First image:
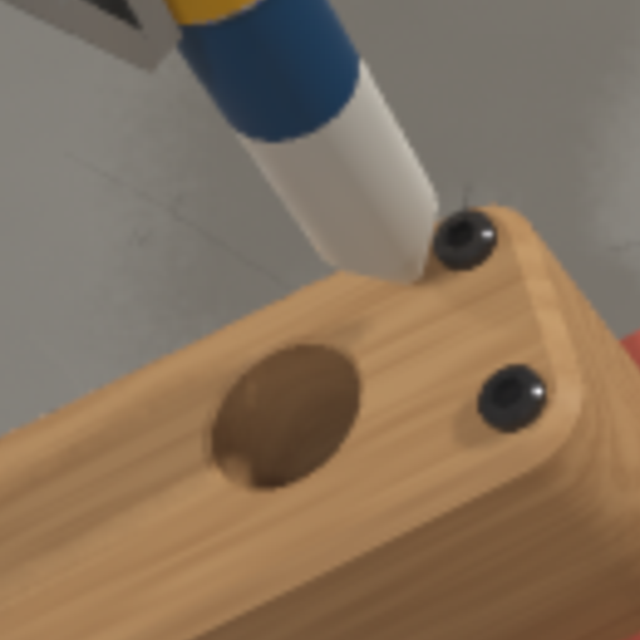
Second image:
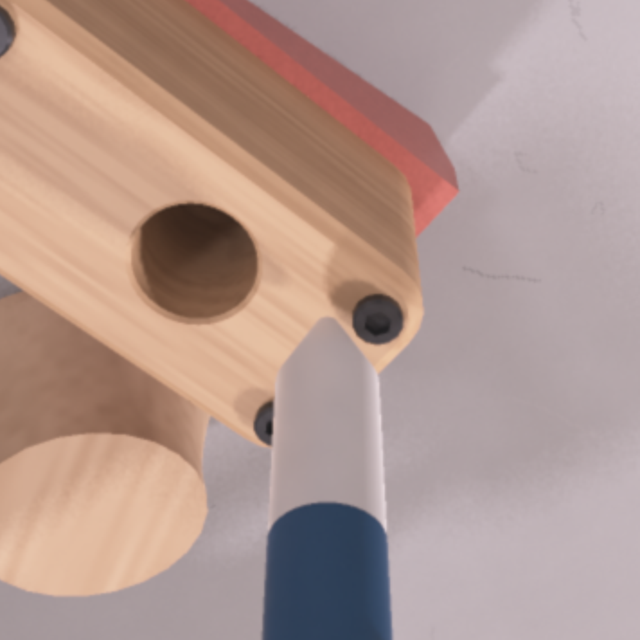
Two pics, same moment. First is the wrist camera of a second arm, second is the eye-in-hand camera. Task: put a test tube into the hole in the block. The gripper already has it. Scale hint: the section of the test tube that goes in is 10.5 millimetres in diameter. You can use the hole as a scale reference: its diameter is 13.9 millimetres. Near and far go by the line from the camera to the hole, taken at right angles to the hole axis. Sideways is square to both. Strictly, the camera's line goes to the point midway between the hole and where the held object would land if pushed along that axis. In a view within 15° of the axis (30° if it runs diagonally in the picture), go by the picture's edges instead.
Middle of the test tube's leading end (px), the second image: [327, 326]

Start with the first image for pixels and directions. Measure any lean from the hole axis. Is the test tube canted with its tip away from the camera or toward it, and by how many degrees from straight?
Tip away from the camera, 9.7°

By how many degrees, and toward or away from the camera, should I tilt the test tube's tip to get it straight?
9.7 degrees, toward the camera.
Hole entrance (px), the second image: [193, 264]
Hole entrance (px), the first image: [282, 412]
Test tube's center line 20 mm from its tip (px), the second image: [327, 460]

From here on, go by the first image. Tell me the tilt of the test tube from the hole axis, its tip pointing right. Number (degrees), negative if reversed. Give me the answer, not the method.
-4.2

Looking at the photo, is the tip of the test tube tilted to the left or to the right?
To the left.
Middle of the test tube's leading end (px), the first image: [407, 271]
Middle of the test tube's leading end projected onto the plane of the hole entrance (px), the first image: [426, 292]
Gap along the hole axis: 3.7 mm
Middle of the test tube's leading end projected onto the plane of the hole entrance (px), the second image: [327, 310]
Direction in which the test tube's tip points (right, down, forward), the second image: [0.00, -0.63, 0.78]
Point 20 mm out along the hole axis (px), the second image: [167, 357]
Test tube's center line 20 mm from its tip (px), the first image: [332, 150]
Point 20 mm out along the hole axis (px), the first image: [156, 294]
